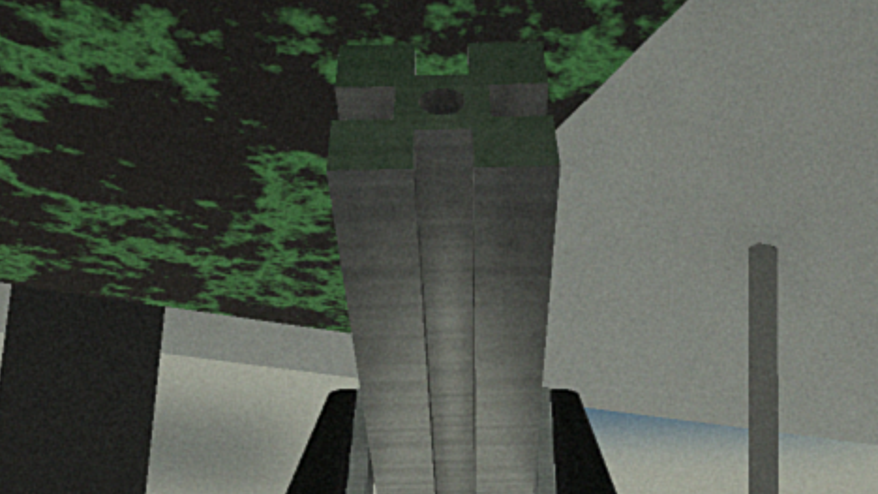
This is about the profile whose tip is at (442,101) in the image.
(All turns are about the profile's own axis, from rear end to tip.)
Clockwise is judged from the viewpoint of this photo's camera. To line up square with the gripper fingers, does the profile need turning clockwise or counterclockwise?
Clockwise
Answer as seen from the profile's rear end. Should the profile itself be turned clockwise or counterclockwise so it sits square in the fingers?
Counterclockwise
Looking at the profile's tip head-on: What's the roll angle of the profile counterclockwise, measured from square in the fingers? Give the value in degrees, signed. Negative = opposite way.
2
